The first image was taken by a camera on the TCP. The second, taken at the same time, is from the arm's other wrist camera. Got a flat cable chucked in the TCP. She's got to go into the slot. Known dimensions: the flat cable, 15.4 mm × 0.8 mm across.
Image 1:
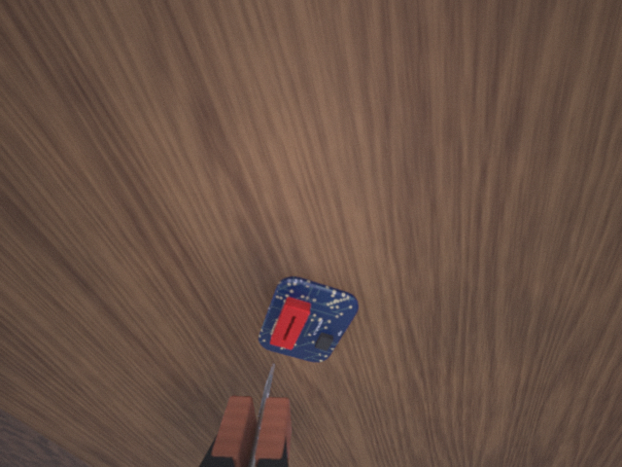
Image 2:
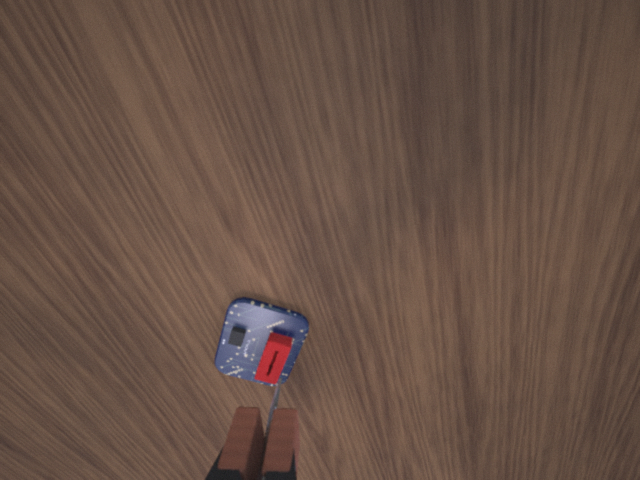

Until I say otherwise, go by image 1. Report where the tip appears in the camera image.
(269, 376)

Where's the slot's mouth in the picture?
(288, 329)

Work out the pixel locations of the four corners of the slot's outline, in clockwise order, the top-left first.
(293, 316), (296, 317), (285, 341), (281, 340)

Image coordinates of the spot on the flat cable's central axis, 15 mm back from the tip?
(259, 423)

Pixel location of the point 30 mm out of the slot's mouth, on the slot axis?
(276, 410)

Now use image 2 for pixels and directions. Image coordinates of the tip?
(276, 391)

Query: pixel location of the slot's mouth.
(272, 364)

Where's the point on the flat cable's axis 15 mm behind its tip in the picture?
(267, 439)

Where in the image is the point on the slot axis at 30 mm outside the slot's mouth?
(253, 444)

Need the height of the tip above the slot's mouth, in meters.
0.0163

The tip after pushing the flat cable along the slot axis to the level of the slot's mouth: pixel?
(283, 354)

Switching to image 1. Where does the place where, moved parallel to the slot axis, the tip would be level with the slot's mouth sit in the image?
(277, 338)

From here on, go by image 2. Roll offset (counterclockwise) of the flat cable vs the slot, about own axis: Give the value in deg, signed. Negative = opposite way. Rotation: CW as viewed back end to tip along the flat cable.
3

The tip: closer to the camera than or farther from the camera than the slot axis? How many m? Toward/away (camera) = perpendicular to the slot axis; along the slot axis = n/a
0.0068 m closer

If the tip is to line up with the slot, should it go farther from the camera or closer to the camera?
farther

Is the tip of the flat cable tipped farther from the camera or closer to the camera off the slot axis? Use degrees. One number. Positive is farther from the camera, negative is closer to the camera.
-1

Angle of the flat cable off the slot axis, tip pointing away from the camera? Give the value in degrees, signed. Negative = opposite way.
-1

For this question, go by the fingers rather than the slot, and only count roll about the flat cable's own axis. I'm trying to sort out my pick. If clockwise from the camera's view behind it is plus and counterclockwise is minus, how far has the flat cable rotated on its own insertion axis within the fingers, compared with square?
17°

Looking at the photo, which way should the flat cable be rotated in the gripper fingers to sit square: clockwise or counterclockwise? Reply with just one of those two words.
counterclockwise

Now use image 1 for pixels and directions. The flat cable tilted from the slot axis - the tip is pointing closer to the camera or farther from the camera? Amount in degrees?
1 degree farther
